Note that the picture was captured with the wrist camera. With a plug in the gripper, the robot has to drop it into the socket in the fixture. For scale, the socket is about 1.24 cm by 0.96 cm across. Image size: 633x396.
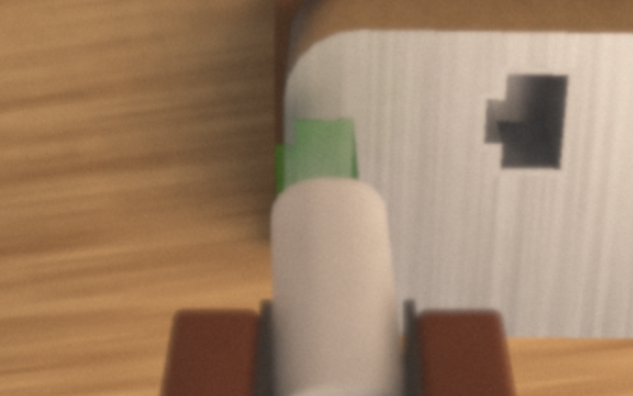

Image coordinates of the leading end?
(323, 160)
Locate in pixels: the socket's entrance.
(534, 122)
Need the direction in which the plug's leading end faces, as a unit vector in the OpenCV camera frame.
[-0.04, -0.59, 0.81]
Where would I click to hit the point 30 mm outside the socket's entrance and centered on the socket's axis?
(569, 237)
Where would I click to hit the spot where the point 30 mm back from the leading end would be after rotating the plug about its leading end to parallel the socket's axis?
(321, 289)
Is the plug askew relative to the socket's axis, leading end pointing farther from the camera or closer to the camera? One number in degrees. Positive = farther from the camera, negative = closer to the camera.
-10
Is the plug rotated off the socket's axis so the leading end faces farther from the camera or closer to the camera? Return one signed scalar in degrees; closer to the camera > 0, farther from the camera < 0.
+10
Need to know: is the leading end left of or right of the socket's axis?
left
